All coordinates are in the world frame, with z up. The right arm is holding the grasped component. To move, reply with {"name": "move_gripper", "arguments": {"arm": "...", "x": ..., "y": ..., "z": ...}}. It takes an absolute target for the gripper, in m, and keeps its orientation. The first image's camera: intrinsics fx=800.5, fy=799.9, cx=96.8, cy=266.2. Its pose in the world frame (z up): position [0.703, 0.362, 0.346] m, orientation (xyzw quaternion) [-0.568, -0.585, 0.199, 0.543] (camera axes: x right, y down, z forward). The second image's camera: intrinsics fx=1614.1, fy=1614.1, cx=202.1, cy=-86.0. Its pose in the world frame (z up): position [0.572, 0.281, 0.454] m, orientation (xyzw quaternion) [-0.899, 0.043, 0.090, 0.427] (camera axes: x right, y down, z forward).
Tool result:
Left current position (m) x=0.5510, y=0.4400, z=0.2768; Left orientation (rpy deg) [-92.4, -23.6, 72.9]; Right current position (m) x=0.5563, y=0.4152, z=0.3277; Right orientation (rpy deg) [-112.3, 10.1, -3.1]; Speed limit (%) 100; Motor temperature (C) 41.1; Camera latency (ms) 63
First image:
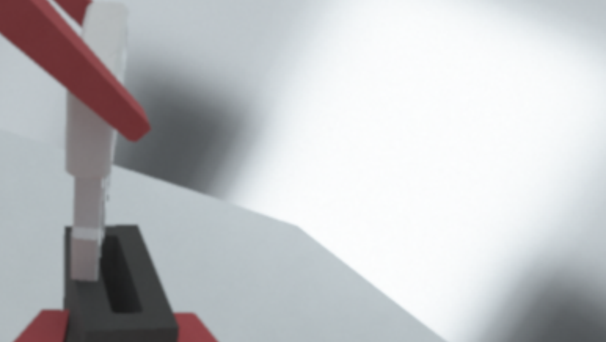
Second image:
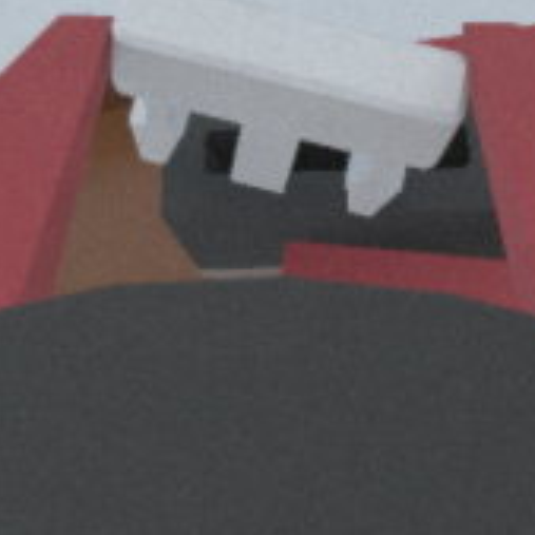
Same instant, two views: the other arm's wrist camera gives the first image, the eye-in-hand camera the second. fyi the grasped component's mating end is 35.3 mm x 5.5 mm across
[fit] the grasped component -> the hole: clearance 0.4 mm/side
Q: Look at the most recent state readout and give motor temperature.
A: 41.1 C

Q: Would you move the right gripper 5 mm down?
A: {"name": "move_gripper", "arguments": {"arm": "right", "x": 0.5563, "y": 0.4152, "z": 0.3227}}
